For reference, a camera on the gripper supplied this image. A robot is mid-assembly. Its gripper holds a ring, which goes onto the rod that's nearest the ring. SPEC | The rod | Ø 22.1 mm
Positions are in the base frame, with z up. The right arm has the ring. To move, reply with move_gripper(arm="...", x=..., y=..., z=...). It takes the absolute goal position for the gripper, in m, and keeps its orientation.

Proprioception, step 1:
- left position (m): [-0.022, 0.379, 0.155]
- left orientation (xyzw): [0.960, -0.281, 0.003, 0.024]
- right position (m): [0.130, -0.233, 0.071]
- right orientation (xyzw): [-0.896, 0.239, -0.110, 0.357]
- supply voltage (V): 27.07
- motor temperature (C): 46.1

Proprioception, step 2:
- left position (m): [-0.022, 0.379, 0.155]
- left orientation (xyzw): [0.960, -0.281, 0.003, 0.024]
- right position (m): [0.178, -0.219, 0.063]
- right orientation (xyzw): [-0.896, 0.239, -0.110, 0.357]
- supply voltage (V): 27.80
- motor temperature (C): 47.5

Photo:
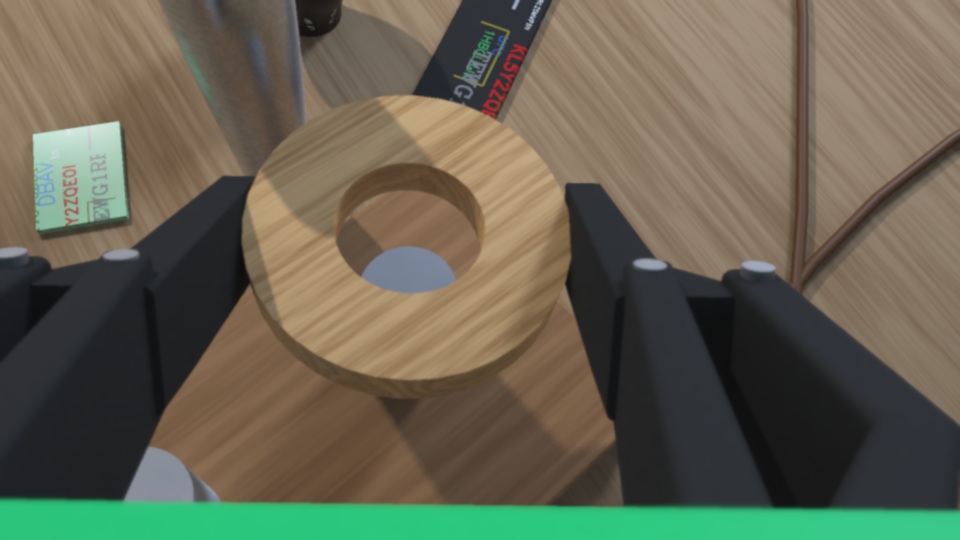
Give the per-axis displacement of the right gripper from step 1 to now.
[0.048, 0.014, -0.008]

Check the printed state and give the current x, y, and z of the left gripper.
[-0.022, 0.379, 0.155]

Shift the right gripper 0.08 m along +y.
move_gripper(arm="right", x=0.178, y=-0.139, z=0.063)
